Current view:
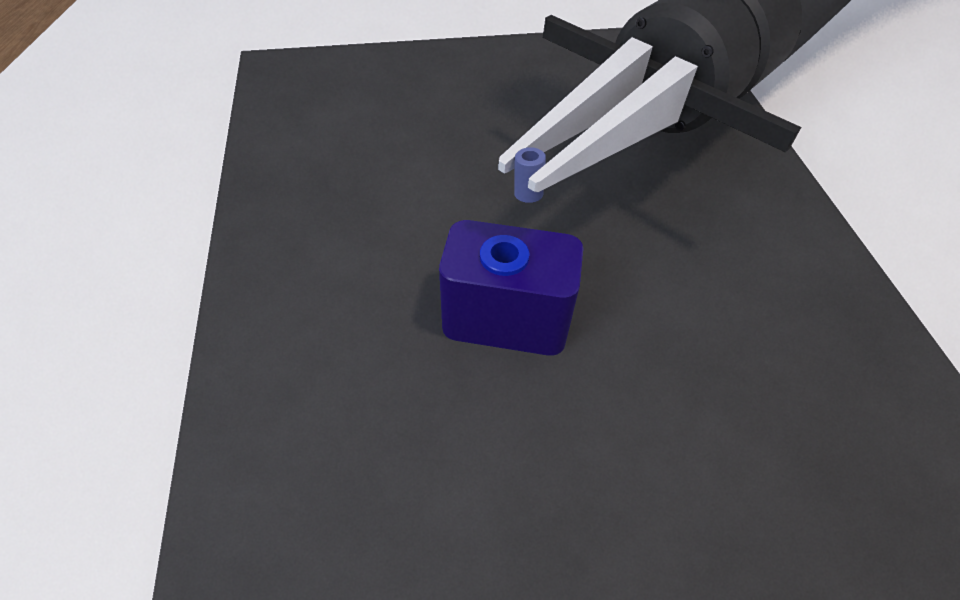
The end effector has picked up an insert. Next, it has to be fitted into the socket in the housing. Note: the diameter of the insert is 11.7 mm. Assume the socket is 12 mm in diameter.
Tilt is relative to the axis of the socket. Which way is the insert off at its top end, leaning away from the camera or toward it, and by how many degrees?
Away from the camera, 3°

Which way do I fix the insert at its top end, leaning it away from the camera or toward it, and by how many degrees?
Toward the camera, 3°

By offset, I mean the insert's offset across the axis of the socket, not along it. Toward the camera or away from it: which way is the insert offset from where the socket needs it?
Away

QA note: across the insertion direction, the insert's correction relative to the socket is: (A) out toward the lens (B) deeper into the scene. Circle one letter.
A

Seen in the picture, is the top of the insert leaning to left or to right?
left

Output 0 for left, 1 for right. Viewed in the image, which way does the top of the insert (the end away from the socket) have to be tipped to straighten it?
1
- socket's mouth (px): (504, 252)
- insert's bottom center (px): (528, 193)
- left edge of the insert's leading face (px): (514, 192)
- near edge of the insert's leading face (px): (528, 202)
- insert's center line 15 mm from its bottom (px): (530, 162)
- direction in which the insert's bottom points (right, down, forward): [0.03, 0.65, 0.76]
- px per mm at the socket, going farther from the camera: 1.7
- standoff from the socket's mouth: 24.8 mm
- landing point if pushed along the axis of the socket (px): (524, 235)
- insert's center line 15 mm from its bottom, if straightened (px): (532, 163)
